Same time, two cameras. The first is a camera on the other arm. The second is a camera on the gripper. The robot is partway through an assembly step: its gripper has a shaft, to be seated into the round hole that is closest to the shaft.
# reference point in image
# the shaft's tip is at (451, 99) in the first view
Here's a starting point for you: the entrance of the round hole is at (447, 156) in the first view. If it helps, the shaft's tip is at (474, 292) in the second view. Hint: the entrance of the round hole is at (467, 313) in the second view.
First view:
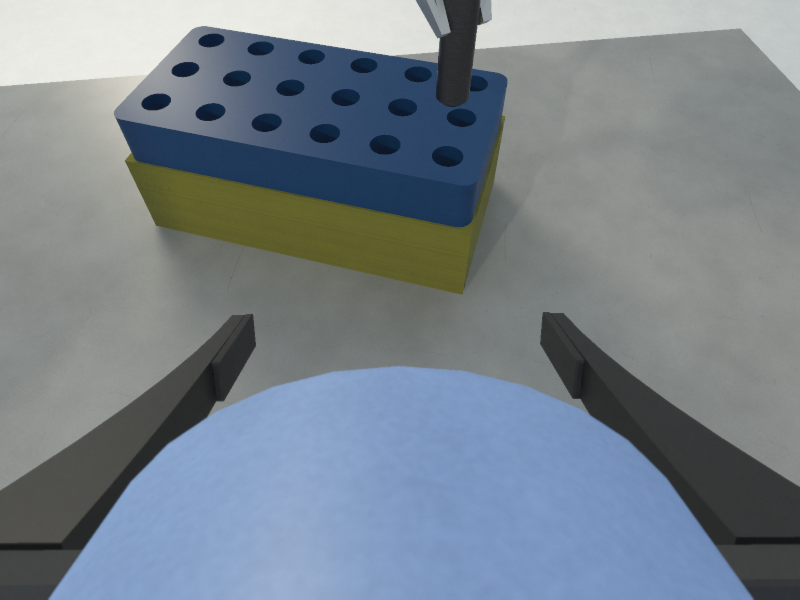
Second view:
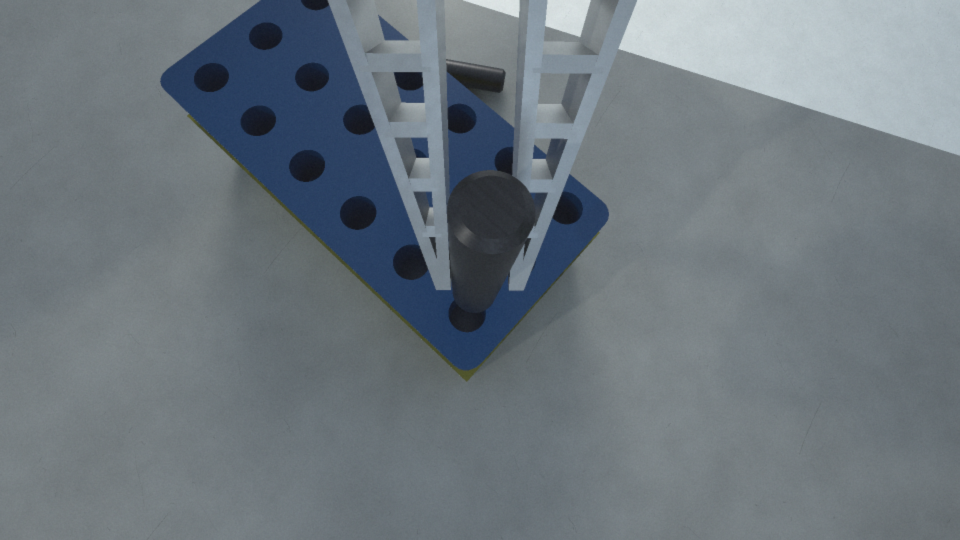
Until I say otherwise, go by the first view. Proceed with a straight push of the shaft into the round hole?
No. Move the shaft 3.8 mm toward the viewer. Then guide it straight in.
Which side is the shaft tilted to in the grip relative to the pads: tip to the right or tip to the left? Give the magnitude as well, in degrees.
Left, 3°
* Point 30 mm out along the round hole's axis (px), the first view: (452, 104)
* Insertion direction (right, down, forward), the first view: [0.00, 0.59, 0.80]
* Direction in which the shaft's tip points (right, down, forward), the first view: [-0.01, 0.59, 0.81]
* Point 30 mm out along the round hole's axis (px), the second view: (469, 301)
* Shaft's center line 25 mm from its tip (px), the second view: (477, 277)
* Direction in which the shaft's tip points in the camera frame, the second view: [-0.05, 0.23, 0.97]
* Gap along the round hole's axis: 29.8 mm
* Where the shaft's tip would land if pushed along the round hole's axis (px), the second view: (471, 305)
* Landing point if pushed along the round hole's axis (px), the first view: (447, 151)
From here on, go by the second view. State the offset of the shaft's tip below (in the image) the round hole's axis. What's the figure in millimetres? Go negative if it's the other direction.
-3.4
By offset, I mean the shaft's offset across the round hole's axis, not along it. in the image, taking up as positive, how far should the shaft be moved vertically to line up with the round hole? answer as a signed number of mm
-3.4 mm
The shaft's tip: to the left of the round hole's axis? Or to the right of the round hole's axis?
Right
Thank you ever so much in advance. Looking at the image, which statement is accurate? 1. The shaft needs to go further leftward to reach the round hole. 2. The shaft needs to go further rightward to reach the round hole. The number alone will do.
1
